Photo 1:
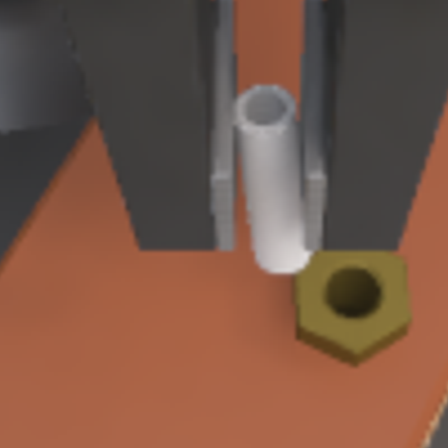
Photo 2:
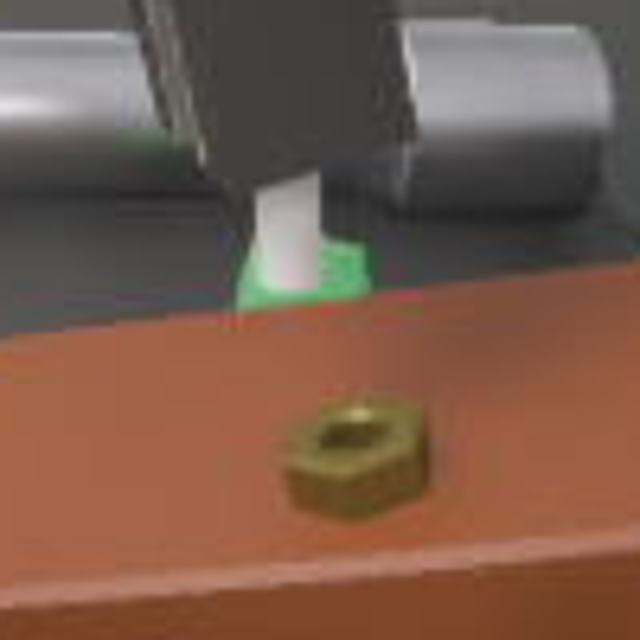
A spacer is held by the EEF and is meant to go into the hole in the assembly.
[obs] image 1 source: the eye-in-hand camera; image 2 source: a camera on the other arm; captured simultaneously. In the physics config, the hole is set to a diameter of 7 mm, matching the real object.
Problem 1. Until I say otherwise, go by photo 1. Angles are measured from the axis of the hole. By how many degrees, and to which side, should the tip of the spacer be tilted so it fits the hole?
6° to the left
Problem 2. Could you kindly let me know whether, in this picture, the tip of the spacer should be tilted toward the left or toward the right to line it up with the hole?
The tip should be tilted toward the left.
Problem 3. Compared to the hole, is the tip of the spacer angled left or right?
Right.
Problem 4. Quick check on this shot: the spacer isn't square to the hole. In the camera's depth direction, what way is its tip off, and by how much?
Toward the camera, 10°
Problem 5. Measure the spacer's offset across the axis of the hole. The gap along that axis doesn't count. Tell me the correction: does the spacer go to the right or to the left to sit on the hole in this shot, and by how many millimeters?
To the right, 9 millimeters
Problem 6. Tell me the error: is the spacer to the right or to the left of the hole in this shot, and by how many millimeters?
To the left, 9 millimeters
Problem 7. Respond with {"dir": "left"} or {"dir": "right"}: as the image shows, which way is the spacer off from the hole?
{"dir": "left"}
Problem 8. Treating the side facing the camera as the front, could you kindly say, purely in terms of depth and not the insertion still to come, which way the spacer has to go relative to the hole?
Toward the back
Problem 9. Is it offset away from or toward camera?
Toward
